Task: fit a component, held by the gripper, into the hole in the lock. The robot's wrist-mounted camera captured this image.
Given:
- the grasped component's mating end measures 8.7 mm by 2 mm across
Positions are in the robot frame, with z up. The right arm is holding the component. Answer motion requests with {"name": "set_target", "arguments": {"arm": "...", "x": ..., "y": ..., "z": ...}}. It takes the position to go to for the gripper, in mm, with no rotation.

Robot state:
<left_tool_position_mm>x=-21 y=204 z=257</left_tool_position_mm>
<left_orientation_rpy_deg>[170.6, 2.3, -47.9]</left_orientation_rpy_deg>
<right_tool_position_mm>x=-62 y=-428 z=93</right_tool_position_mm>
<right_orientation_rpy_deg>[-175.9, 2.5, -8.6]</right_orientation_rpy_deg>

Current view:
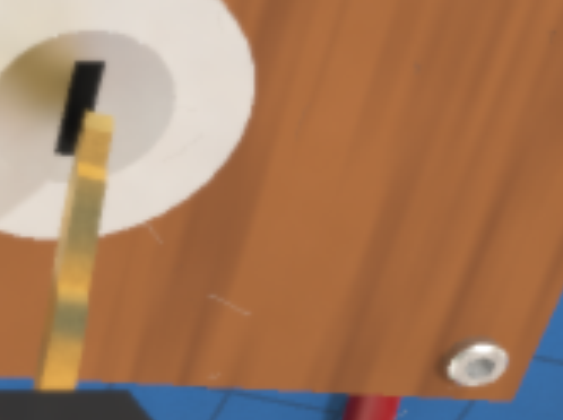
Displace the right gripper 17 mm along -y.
{"name": "set_target", "arguments": {"arm": "right", "x": -62, "y": -445, "z": 93}}

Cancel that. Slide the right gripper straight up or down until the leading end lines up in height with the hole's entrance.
{"name": "set_target", "arguments": {"arm": "right", "x": -62, "y": -428, "z": 90}}
